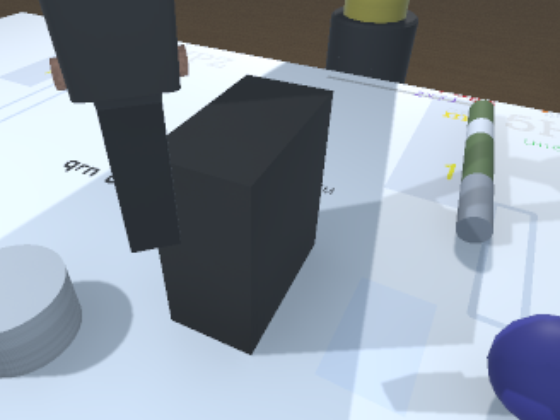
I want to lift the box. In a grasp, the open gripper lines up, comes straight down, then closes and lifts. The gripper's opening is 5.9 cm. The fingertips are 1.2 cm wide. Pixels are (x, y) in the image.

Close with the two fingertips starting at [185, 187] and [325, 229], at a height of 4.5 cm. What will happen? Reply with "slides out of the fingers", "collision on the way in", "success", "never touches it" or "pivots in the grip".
success
